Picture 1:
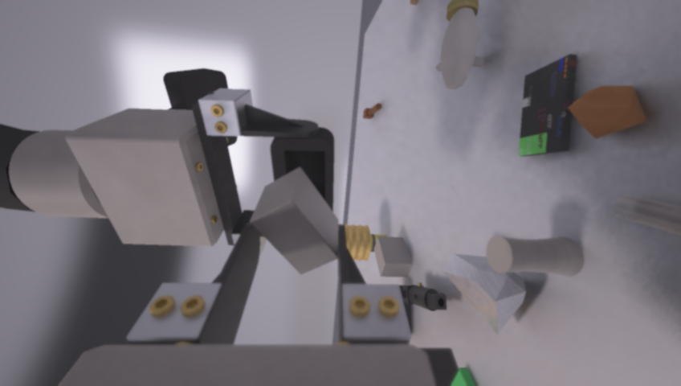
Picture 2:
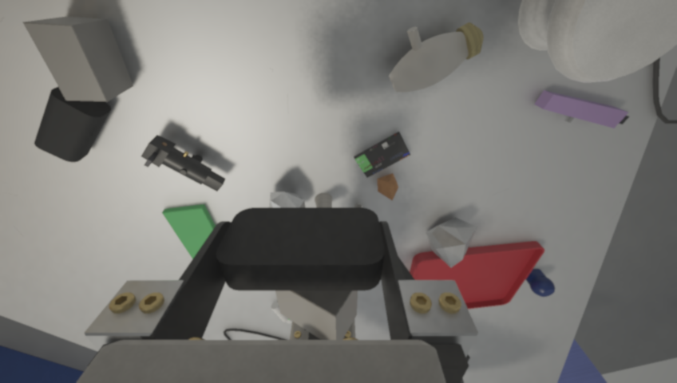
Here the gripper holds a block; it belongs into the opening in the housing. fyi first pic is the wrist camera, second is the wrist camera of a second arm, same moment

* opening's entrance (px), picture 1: (305, 181)
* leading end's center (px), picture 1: (303, 203)
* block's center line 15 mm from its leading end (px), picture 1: (300, 221)
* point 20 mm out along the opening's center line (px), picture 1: (302, 201)
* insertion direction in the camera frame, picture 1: [-0.02, -0.54, 0.84]
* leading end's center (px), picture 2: (315, 281)
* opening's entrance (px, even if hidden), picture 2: (319, 257)
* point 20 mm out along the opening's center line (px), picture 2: (321, 285)
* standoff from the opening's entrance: 17 mm
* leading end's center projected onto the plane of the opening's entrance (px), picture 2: (313, 256)
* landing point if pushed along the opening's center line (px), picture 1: (306, 185)

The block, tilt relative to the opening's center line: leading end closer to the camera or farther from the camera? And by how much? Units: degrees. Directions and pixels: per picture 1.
1° farther

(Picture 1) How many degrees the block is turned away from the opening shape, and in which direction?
32° counterclockwise

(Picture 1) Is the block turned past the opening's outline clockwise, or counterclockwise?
counterclockwise

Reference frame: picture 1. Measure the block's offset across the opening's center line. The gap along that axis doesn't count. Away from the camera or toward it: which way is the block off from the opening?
away

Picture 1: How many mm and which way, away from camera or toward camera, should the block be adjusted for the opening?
3 mm toward the camera.

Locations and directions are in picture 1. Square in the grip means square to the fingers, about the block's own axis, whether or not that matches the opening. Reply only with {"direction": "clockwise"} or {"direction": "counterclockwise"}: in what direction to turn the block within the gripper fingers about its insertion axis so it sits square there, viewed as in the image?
{"direction": "clockwise"}

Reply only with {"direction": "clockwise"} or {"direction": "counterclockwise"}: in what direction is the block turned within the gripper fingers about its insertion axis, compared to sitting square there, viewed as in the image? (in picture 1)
{"direction": "counterclockwise"}

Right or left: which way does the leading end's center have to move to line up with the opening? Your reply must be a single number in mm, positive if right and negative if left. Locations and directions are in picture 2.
3

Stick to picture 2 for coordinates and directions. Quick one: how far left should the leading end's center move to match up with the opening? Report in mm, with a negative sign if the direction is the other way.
-3
